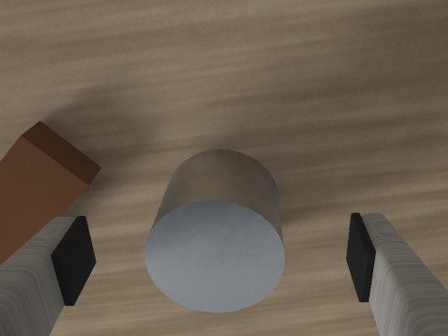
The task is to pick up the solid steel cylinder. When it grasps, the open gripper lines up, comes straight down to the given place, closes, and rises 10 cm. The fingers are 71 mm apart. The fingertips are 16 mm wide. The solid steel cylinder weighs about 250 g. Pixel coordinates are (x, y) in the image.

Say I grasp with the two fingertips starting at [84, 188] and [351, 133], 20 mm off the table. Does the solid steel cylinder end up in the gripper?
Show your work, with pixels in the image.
Way in: clear.
The fingers overlap it by 11 mm from their tips.
They only catch its edge, so the first finger pushes it aside.
Answer: No.
